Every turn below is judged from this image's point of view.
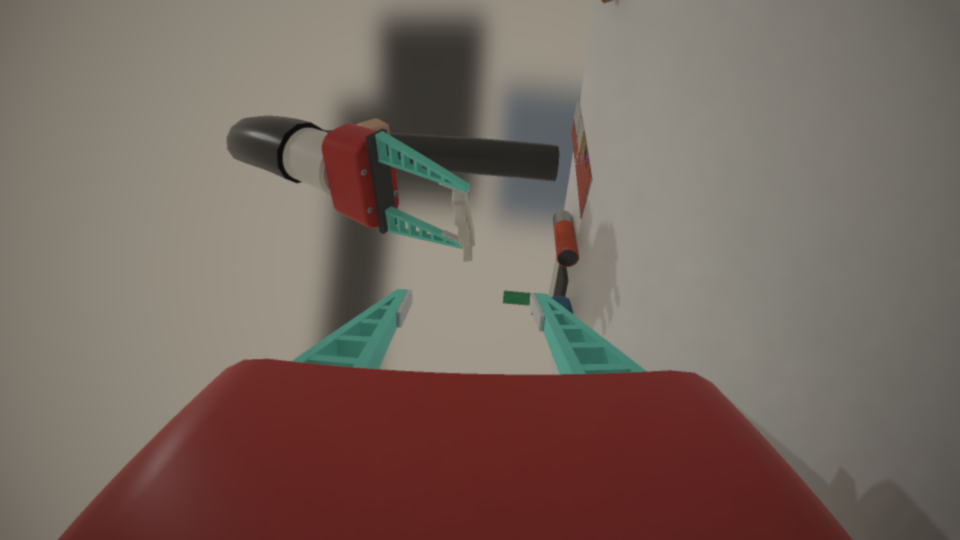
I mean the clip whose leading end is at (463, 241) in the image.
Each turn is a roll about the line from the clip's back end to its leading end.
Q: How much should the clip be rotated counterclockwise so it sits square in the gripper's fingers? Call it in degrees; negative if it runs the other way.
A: -10
